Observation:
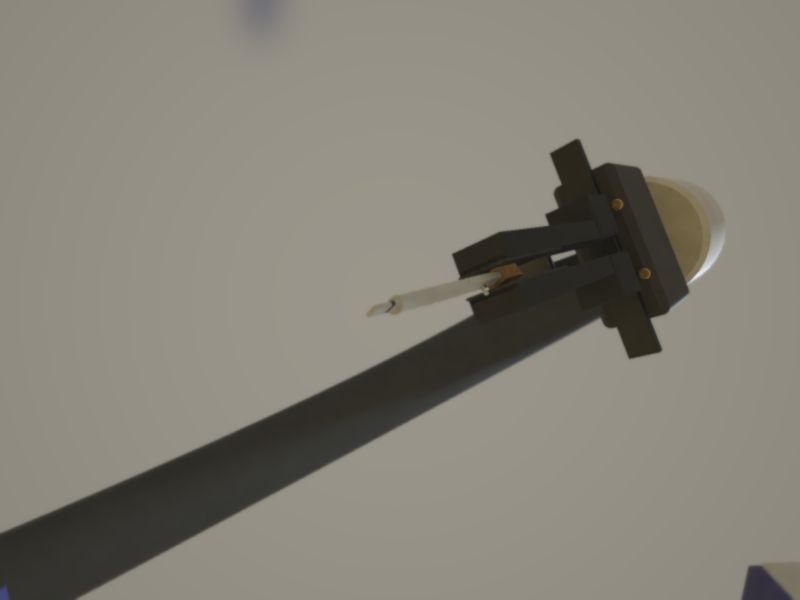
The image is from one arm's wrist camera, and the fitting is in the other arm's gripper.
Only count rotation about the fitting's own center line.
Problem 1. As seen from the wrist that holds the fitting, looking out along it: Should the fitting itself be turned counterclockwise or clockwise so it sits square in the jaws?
Counterclockwise
